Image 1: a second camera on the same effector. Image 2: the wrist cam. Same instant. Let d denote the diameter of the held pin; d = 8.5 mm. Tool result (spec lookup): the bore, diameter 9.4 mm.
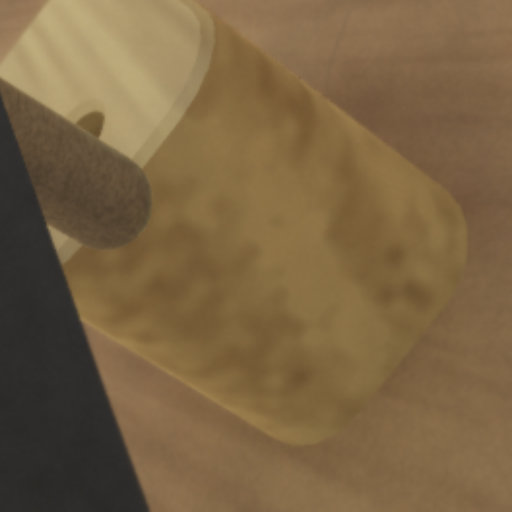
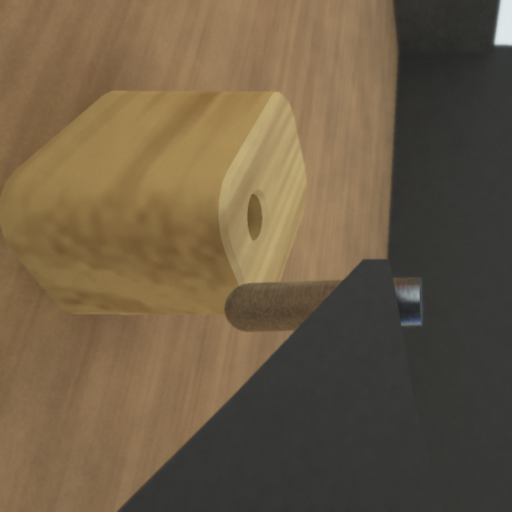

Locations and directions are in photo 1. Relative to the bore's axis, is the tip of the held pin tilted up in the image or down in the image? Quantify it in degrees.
2 degrees up

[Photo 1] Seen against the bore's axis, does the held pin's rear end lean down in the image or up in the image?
down

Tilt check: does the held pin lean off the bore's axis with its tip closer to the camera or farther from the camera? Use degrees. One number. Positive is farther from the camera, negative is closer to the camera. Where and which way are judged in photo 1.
-1

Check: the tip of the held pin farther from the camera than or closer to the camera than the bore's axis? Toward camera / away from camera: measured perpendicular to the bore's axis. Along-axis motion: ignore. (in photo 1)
closer

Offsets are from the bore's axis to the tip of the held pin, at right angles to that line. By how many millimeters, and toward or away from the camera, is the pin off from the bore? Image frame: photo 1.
21.7 mm toward the camera.
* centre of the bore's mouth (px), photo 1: [70, 143]
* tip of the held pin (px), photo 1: [140, 221]
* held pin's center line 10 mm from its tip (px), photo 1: [49, 166]
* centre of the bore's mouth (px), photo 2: [258, 217]
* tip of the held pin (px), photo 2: [227, 308]
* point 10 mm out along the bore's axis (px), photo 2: [307, 217]
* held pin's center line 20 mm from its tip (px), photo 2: [342, 304]
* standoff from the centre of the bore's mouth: 0.2 mm
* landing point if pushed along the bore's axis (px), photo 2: [226, 307]
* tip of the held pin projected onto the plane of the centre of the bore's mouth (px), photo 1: [142, 222]

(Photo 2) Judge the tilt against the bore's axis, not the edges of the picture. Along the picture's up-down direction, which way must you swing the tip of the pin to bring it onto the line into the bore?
Upward

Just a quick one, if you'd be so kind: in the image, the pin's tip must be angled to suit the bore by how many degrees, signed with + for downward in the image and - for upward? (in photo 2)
-2°
